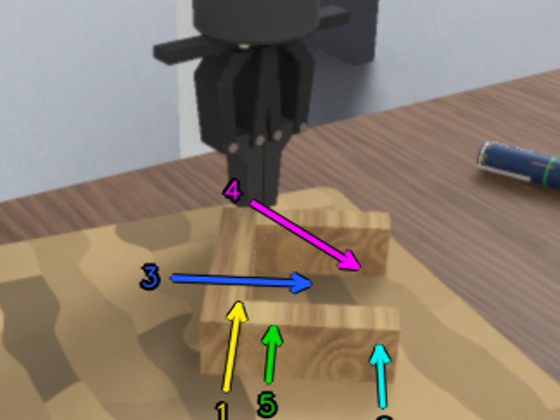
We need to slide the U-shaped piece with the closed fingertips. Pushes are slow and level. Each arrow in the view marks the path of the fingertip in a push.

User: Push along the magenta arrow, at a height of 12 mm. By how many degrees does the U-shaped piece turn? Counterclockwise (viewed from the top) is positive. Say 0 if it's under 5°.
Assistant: -28

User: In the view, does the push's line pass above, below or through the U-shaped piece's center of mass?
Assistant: Above it

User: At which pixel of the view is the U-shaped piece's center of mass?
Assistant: (279, 286)

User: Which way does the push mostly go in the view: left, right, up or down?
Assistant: right
